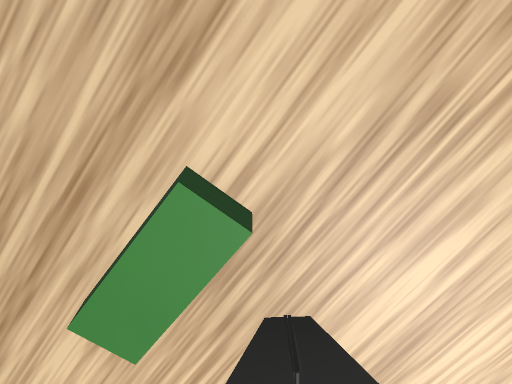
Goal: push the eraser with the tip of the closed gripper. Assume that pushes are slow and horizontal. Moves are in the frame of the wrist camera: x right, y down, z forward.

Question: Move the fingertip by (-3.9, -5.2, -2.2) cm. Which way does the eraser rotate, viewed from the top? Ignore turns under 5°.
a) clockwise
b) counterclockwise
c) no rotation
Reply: b

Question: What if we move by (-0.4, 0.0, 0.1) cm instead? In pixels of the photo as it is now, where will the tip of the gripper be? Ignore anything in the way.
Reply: (274, 334)

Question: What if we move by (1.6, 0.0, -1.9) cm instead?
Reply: (351, 361)
